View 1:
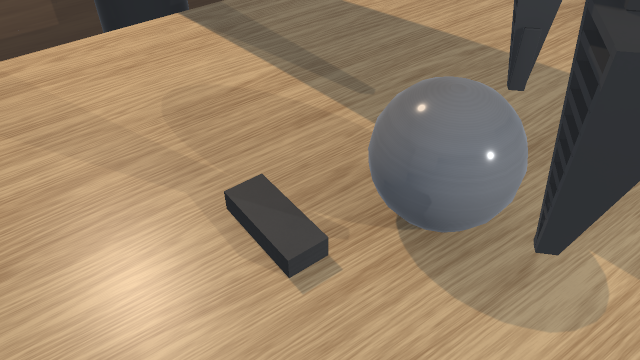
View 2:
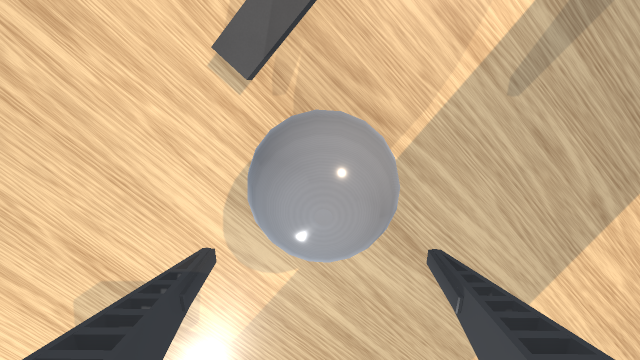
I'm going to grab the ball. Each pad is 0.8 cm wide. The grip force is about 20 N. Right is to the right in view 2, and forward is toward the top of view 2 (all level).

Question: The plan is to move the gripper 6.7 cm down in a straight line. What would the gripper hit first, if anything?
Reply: The table
